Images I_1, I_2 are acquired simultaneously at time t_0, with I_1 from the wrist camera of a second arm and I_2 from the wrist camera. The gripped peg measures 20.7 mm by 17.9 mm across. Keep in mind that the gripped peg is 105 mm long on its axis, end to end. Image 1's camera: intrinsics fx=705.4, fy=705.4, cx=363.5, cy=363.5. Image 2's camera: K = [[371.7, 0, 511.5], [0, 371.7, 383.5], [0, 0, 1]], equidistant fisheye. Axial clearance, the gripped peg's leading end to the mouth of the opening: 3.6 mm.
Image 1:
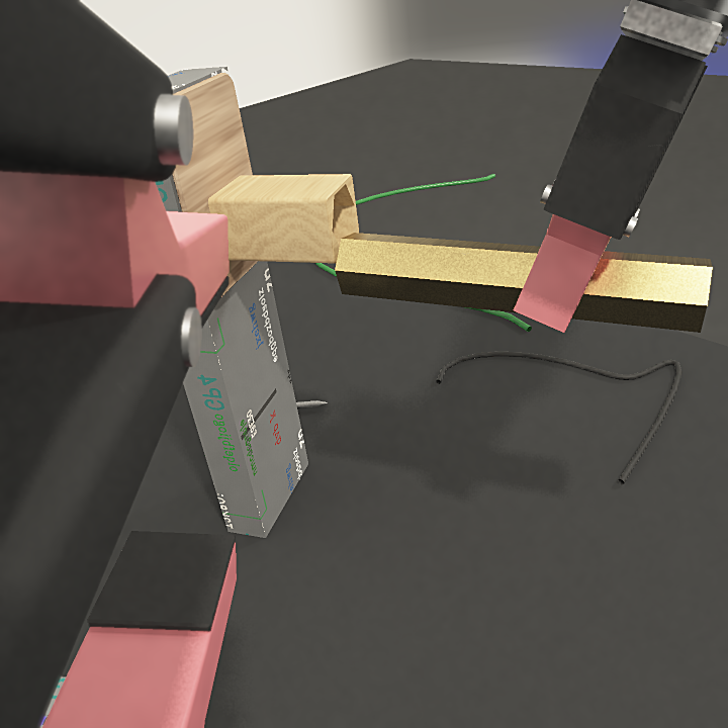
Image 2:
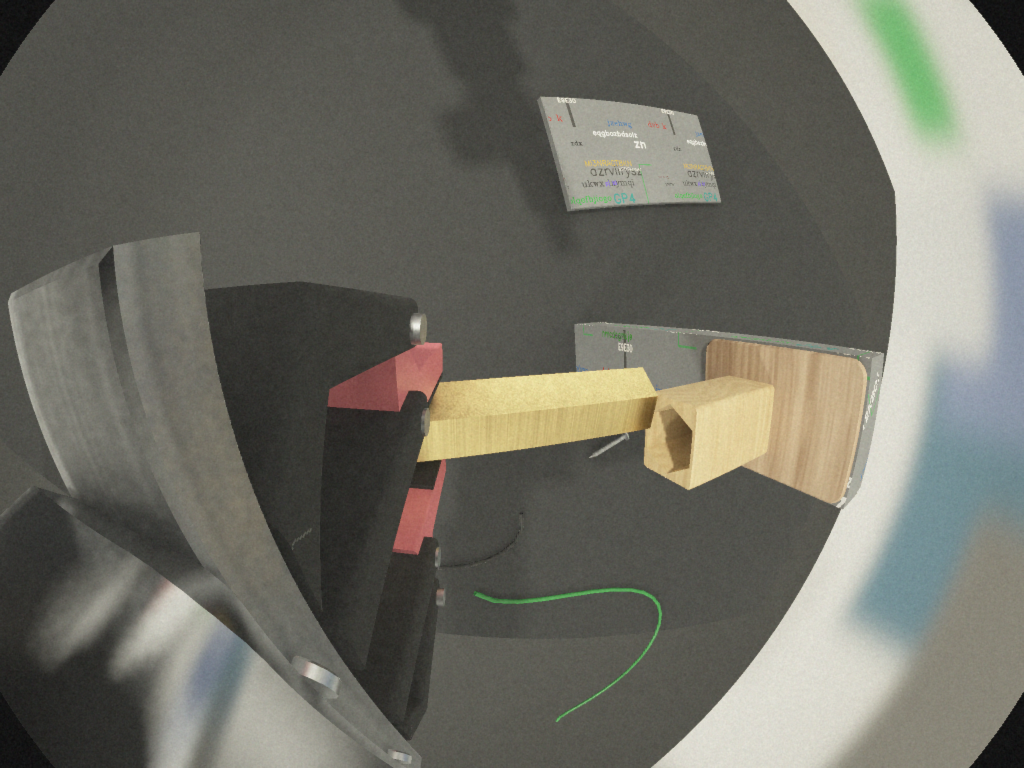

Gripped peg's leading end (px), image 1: (347, 263)
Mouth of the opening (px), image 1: (343, 218)
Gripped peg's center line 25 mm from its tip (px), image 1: (422, 269)
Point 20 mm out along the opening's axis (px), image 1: (402, 218)
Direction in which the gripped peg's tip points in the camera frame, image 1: [-0.93, -0.13, 0.35]
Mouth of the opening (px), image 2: (668, 440)
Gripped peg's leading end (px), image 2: (636, 399)
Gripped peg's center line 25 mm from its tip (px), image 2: (563, 408)
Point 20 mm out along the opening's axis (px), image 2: (613, 456)
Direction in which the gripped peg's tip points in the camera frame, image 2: [0.95, -0.08, 0.31]
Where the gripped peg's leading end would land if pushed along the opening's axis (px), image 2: (645, 397)
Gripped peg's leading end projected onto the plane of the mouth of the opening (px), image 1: (337, 262)
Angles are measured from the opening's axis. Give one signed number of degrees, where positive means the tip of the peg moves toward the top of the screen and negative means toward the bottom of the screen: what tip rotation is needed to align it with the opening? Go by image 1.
-3
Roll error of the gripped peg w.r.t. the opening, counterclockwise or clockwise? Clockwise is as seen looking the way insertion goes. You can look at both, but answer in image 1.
Clockwise
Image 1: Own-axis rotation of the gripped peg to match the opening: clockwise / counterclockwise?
Counterclockwise
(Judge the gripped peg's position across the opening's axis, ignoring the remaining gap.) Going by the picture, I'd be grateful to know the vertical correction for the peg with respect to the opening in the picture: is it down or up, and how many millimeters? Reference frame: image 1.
Up, 14.4 mm
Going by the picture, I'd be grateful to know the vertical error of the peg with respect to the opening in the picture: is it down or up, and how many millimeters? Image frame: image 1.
Down, 14.4 mm
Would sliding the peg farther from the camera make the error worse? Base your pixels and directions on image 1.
No
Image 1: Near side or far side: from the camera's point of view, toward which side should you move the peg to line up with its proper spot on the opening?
Far side
